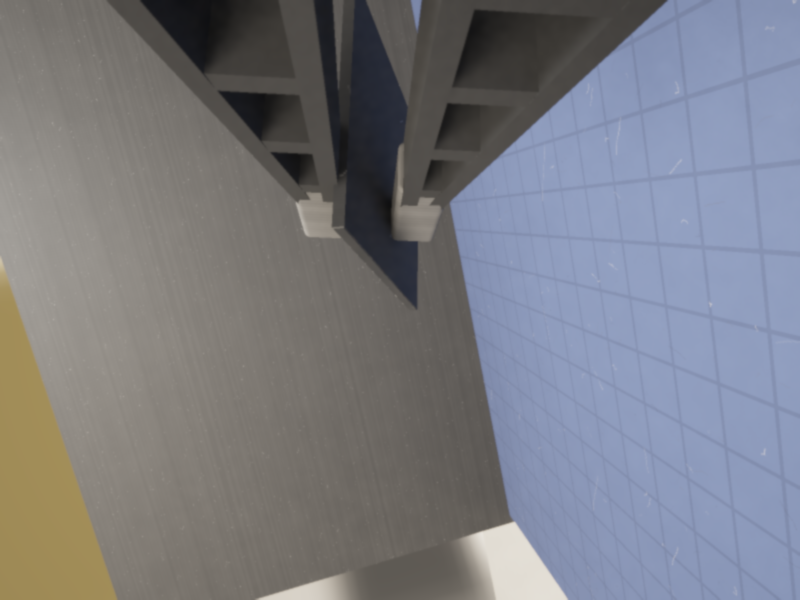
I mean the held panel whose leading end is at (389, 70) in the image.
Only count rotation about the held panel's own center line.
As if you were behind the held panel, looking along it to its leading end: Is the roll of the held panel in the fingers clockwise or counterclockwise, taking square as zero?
Counterclockwise
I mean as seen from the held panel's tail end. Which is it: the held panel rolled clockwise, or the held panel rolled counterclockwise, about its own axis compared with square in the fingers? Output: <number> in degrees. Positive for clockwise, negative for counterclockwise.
-17.8
